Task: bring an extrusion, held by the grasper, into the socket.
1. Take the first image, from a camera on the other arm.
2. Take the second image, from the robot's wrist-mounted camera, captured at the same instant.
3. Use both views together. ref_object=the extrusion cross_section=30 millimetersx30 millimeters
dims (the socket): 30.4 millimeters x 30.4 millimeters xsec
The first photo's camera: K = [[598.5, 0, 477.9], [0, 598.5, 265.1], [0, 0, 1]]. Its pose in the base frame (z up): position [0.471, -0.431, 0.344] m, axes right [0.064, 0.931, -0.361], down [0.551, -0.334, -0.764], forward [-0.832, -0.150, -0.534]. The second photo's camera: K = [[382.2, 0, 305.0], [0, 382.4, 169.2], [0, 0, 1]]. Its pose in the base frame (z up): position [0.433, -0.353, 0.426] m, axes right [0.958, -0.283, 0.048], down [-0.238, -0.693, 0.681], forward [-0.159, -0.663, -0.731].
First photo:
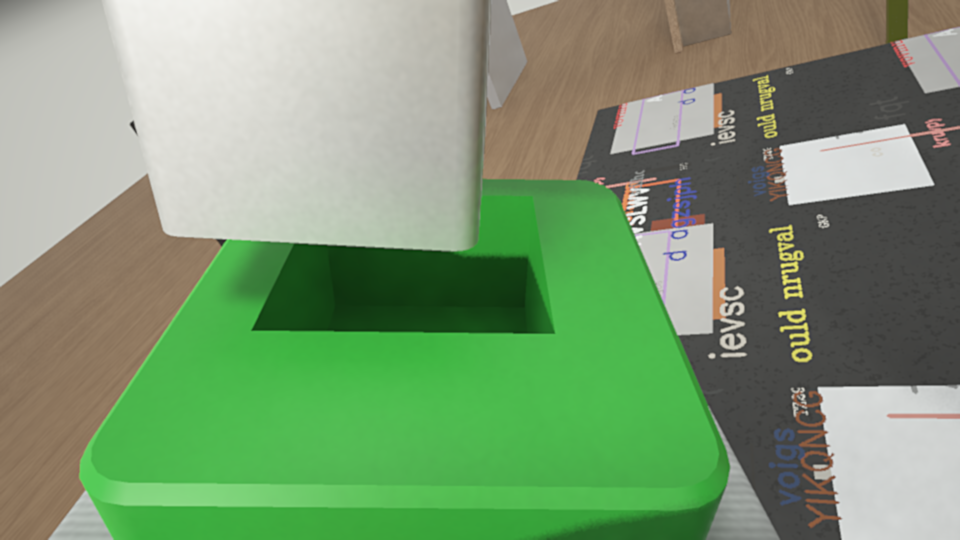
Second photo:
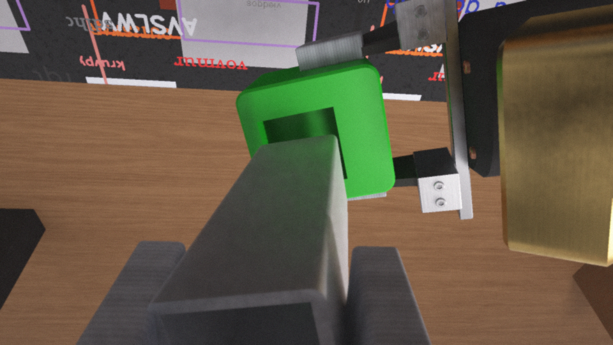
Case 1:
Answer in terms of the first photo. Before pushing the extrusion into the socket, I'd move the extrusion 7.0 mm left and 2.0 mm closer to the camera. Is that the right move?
No. That move goes the wrong way. Move the extrusion 7.0 mm right and 2.0 mm closer to the camera. Then slide it straight in.

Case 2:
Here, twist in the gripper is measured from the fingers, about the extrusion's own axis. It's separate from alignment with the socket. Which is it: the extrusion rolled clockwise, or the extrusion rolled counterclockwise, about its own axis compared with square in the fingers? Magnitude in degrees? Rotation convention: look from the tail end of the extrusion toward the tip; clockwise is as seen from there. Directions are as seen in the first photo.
Counterclockwise, 13 deg
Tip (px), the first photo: [350, 178]
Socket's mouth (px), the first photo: [416, 251]
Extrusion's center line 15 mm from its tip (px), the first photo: [339, 40]
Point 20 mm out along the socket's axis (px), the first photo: [408, 86]
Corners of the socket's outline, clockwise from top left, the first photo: [318, 193], [532, 196], [555, 334], [250, 330]
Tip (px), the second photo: [303, 176]
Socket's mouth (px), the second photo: [303, 151]
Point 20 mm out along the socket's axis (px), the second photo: [299, 169]
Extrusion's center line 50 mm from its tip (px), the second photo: [284, 247]
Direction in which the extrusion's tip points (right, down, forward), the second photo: [0.10, -0.35, 0.93]
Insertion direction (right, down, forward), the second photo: [0.06, -0.37, 0.93]
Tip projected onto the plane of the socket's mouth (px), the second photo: [305, 167]
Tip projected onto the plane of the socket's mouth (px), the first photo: [358, 247]

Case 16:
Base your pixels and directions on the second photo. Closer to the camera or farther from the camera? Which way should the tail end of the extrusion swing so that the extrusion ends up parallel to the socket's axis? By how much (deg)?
Farther, 1 deg
